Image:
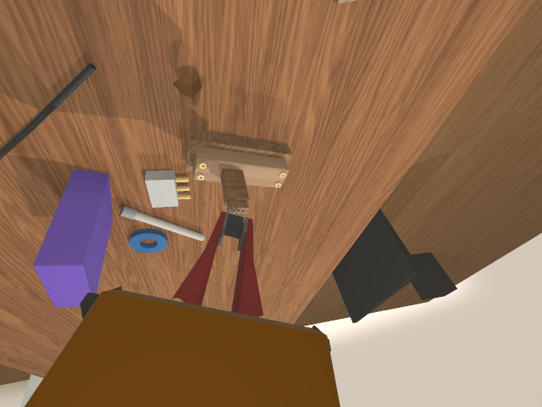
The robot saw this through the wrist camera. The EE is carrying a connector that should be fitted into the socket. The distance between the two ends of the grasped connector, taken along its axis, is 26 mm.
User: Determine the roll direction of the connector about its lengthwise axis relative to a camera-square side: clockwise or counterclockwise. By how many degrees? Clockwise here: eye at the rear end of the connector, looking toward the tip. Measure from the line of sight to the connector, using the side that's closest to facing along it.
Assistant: Can't tell exactly from this view: probably between 21.0 degrees clockwise and 14.0 degrees counterclockwise. A closer look or another angle would help.
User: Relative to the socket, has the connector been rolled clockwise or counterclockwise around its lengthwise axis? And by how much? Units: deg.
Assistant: Can't tell exactly from this view: probably between 19.0 degrees clockwise and 16.0 degrees counterclockwise. A closer look or another angle would help.
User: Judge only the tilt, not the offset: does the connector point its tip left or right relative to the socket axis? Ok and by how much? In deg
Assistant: right, 12.4 degrees
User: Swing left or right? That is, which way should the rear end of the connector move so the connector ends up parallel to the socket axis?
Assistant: right
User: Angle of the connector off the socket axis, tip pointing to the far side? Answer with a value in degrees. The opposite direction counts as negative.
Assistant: 16.5
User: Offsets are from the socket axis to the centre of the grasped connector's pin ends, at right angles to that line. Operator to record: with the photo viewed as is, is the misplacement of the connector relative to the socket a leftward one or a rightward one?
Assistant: Leftward
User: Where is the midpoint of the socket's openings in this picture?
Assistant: [238, 210]
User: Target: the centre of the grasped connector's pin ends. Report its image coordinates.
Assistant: [236, 212]
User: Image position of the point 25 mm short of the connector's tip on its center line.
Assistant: [232, 234]
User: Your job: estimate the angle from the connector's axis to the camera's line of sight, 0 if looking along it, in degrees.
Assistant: 36.3 degrees
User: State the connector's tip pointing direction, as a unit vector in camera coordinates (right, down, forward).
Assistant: [0.02, -0.56, 0.83]
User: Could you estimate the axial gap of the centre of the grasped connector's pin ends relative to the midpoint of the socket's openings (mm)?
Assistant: 1.4 mm
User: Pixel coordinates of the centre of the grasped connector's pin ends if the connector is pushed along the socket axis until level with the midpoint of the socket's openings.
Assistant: [236, 211]
